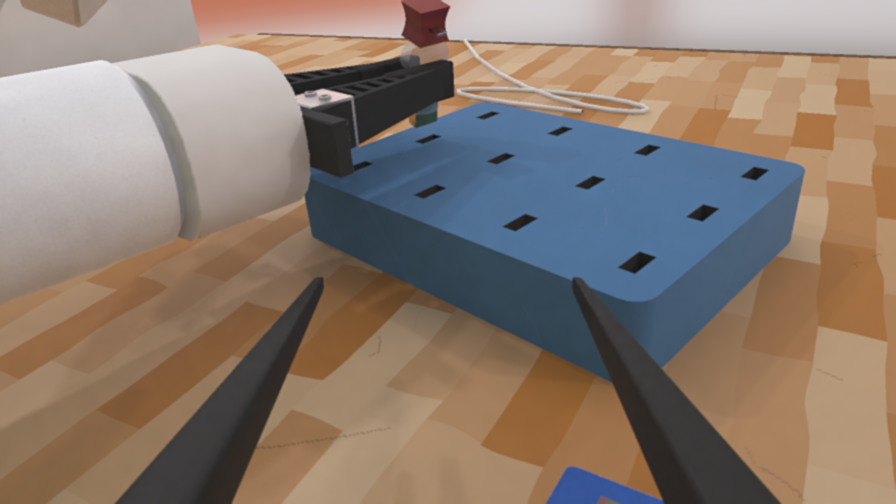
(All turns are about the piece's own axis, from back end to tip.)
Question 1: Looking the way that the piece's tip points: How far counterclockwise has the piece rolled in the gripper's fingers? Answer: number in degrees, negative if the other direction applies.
-10
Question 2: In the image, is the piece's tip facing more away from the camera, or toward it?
Away
